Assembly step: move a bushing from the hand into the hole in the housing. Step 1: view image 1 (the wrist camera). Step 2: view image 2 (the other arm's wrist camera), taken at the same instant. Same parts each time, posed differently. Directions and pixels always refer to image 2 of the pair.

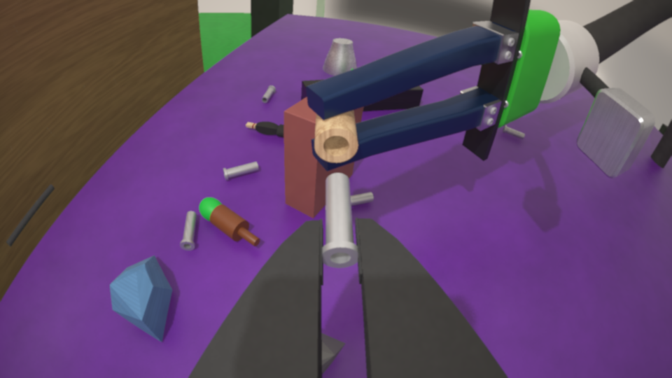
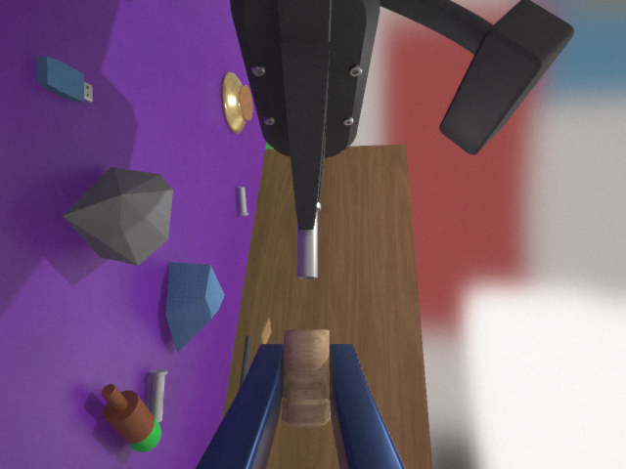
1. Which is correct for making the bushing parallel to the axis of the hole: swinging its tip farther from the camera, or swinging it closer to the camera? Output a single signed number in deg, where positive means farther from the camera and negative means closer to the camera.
0.0
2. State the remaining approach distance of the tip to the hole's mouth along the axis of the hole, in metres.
0.019 m

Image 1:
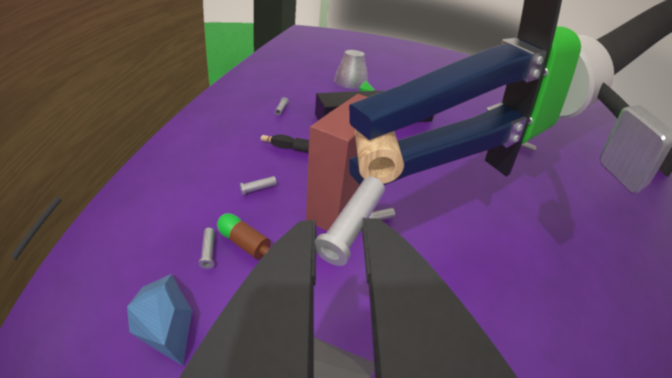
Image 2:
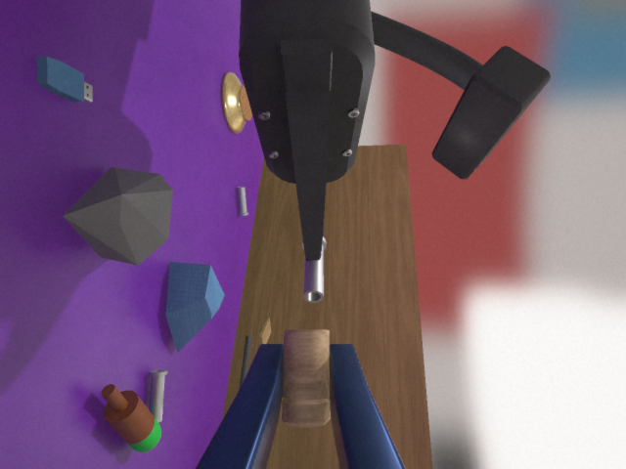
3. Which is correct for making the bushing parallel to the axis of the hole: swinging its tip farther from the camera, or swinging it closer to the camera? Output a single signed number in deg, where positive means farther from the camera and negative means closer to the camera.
+29.7
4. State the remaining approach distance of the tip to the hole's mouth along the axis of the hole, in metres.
0.013 m

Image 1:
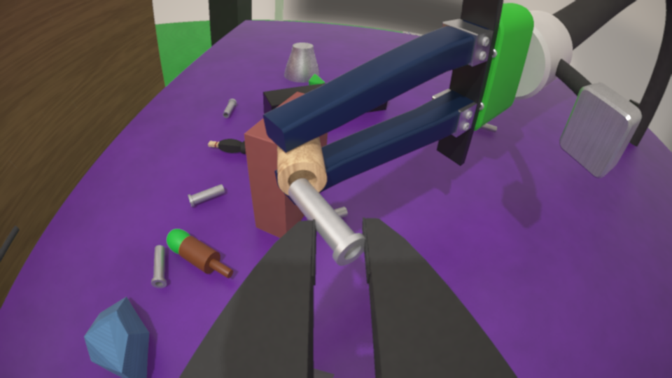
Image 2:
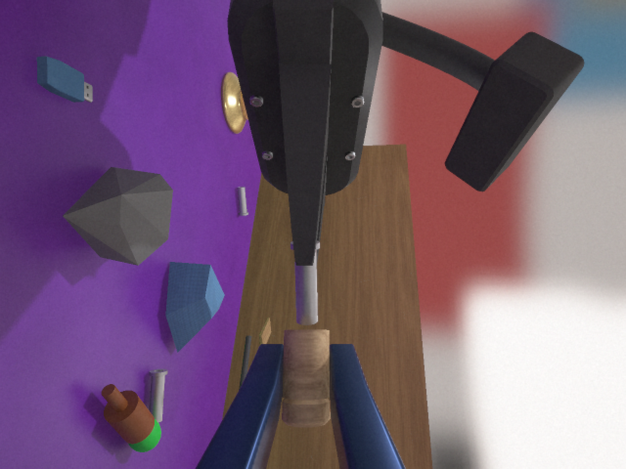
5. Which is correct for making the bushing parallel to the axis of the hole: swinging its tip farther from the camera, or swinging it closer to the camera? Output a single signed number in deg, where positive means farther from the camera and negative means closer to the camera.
-25.8
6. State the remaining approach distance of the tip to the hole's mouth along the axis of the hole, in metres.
0.003 m
